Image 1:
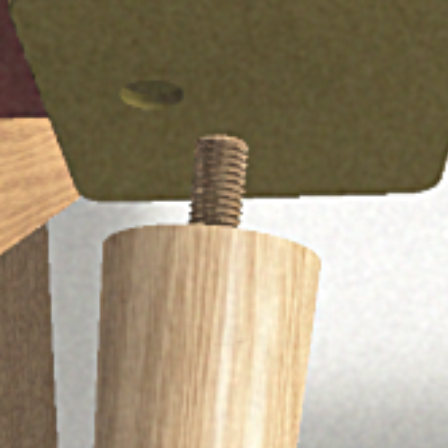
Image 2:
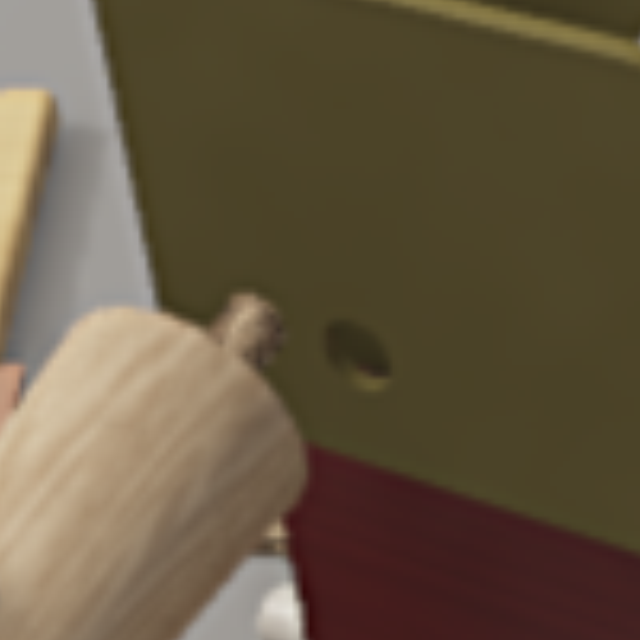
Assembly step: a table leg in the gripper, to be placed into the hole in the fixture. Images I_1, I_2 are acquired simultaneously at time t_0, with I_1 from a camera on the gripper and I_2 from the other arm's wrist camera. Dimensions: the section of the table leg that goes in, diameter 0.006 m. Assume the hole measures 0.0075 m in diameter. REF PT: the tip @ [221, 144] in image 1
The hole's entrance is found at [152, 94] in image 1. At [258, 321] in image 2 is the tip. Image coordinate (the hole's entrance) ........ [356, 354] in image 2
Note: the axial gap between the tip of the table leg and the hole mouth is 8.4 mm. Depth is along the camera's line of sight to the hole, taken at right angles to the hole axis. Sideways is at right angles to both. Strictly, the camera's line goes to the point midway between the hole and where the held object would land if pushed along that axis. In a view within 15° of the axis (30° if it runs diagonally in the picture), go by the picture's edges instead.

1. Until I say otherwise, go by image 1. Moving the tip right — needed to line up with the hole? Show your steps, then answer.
Tip at [221, 144], hole at [152, 94]
Gap along the axis ≈ 8.4 mm
Pushed straight in, it lands at [220, 77]
Its miss has a component of 68.4 px right
Scale that way ≈ 8.66 px/mm
Offset = 68.4 / 8.66 = 7.9 mm
So: no
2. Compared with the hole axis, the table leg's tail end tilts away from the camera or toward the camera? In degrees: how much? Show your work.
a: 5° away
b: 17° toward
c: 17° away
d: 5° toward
If it were straight, the table leg would be seen about 65° from end-on
It's seen about 70° from end-on
Its tail end leans 70 - 65 = 5° away from the camera, so its tip points toward the camera
So: a
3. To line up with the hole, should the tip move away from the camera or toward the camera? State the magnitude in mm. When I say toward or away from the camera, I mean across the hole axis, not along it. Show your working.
Image 1: tip at [221, 144], hole at [152, 94]
Image 2: tip at [258, 321], hole at [356, 354]
Let g be the gap along the axis, d the offset away from image 1's camera, and s the offset to the right in image 1
s ≈ 7.9 mm
In image 1 it looks 5.4 mm out along the axis: 0.89 g + 0.45 d - 0.01 s = 5.4
In image 2 it looks -8.2 mm across the axis (right is positive): 0.81 d - 0.59 s = -8.2
Solving: g = 8.4 mm, d = -4.4 mm
So: 4.4 mm away
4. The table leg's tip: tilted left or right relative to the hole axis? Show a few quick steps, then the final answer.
Tip at [221, 144]
30 mm back along its center line: [197, 411]
If it were straight, that would be at [225, 409]
The difference has a component of 26.7 px left
At about 9.7 px/mm, that's 26.7 / 9.7 = 2.8 mm
Its tail end leans asin(2.8 / 30) = 5° that way, so its tip points right
So: right
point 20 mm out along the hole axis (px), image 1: [150, 255]
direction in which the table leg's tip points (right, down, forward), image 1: [0.09, -0.93, 0.36]
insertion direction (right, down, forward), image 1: [0.00, -0.90, 0.43]
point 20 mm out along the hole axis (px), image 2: [233, 480]
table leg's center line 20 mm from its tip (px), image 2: [142, 472]
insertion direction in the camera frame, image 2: [0.50, -0.65, 0.57]
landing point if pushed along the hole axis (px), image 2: [310, 270]
